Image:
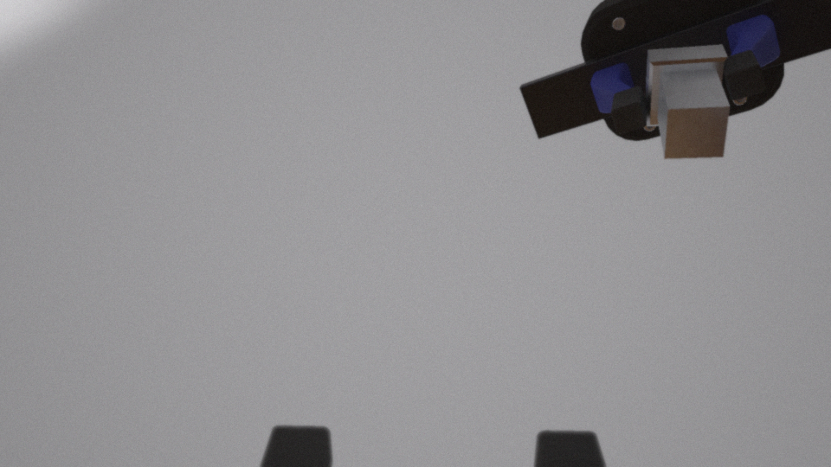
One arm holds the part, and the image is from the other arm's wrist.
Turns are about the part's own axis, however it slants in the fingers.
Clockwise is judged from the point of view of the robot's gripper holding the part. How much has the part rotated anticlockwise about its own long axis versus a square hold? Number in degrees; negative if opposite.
18
